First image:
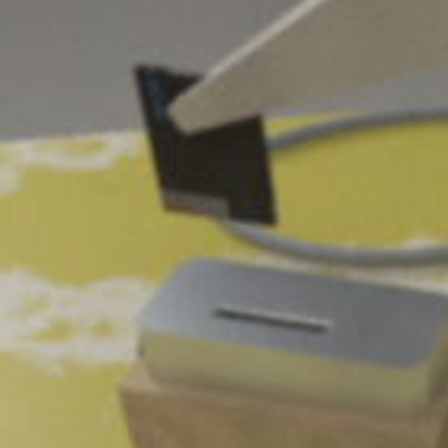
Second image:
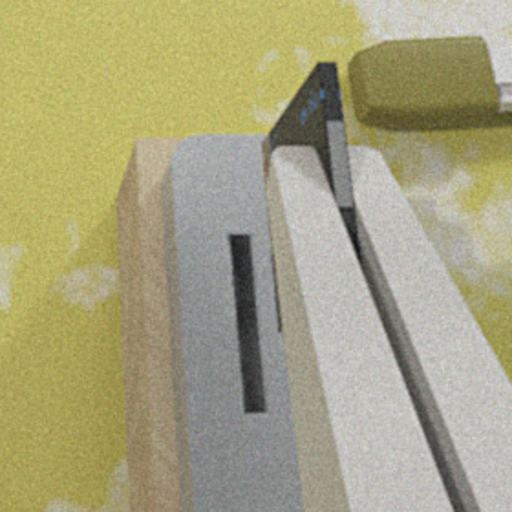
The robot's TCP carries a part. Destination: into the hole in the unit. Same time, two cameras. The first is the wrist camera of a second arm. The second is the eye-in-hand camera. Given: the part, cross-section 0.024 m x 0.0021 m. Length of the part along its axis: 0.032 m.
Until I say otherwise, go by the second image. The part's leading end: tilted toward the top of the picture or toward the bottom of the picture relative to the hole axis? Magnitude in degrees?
0°
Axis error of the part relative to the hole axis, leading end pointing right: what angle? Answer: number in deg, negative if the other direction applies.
0
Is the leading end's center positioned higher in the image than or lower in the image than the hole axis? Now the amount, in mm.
7 mm higher
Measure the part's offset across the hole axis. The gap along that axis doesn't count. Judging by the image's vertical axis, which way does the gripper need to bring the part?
Down
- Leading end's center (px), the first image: [221, 217]
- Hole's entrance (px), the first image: [270, 319]
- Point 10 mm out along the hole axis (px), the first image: [264, 281]
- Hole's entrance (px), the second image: [247, 320]
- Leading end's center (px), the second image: [277, 235]
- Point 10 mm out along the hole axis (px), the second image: [260, 310]
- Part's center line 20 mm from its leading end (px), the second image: [313, 198]
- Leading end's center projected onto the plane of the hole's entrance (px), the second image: [243, 269]
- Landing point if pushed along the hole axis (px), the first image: [238, 314]
